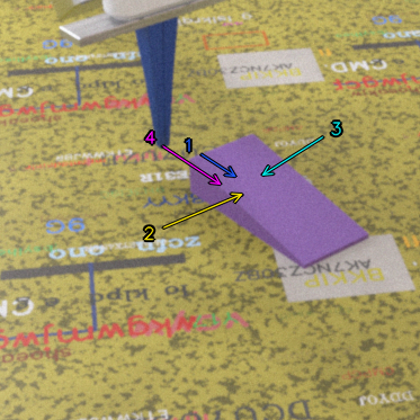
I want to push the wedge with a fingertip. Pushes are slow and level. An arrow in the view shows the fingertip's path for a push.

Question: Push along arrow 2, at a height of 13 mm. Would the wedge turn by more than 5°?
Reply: No
